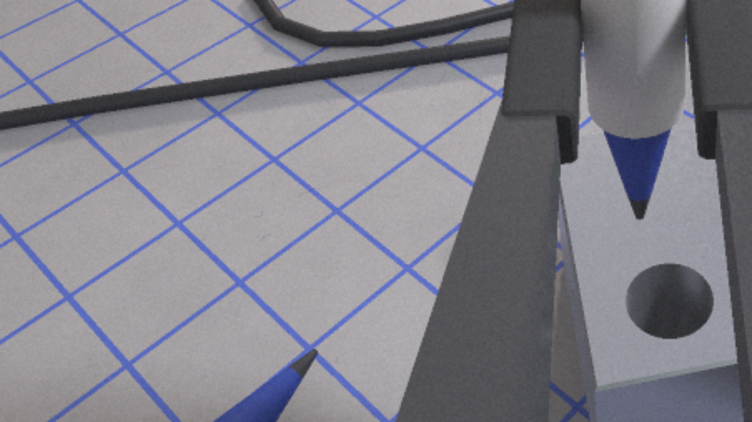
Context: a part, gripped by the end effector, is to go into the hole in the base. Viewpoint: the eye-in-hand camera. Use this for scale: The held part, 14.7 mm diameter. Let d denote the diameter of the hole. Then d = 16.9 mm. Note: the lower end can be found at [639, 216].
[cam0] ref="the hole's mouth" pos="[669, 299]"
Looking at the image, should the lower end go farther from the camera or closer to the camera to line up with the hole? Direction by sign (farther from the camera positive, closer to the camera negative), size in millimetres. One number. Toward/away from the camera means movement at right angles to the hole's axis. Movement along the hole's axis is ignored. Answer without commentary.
5

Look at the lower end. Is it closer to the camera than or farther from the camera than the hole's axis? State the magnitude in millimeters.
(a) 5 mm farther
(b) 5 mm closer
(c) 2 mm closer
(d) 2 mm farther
b

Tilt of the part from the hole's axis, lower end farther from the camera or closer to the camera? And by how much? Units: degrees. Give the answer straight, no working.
0.0°
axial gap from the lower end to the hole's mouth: 31 mm
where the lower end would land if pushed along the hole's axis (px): [643, 324]
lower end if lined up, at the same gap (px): [669, 191]
